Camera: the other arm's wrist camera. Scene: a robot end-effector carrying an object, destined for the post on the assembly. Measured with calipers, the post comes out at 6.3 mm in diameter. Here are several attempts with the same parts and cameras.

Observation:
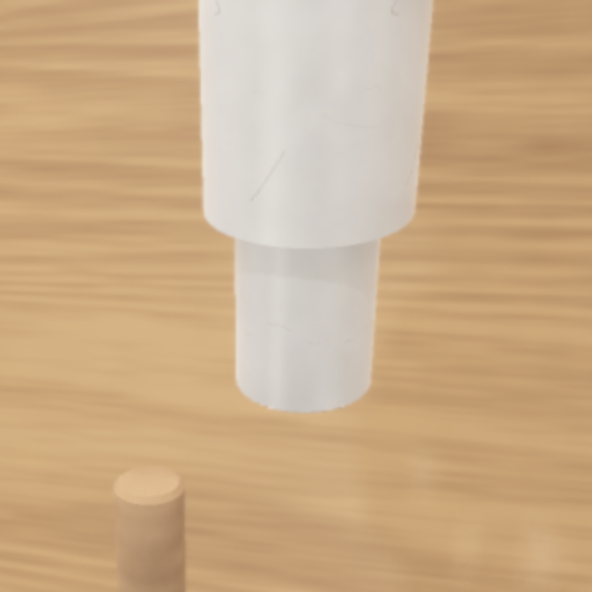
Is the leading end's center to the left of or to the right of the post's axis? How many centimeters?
right, 1.4 cm

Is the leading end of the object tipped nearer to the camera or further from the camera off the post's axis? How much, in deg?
further, 4 deg

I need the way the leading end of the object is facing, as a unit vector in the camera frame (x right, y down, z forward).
[0.05, 0.83, 0.56]

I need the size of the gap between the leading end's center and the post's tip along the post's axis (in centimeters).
0.6 cm

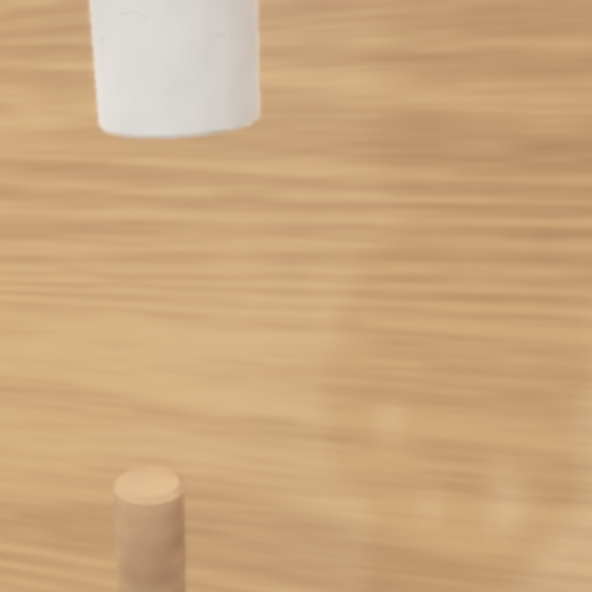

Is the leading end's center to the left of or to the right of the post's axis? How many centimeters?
right, 0.3 cm

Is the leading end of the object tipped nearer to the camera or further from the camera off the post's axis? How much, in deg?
nearer, 3 deg

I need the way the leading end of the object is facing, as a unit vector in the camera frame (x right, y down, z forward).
[0.06, 0.89, 0.46]

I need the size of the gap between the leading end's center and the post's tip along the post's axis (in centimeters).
3.0 cm

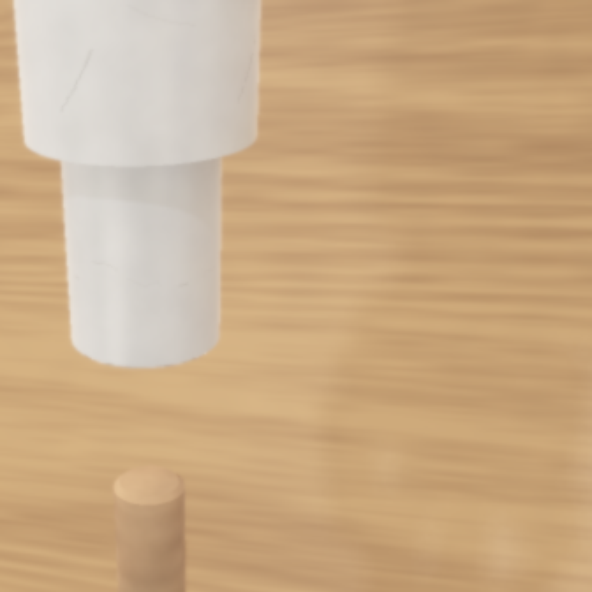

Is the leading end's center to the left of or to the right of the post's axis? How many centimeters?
0.0 cm

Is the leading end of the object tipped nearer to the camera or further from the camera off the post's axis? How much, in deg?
0 deg

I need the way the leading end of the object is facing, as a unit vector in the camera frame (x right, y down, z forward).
[0.02, 0.86, 0.50]

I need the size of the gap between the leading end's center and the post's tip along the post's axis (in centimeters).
1.4 cm
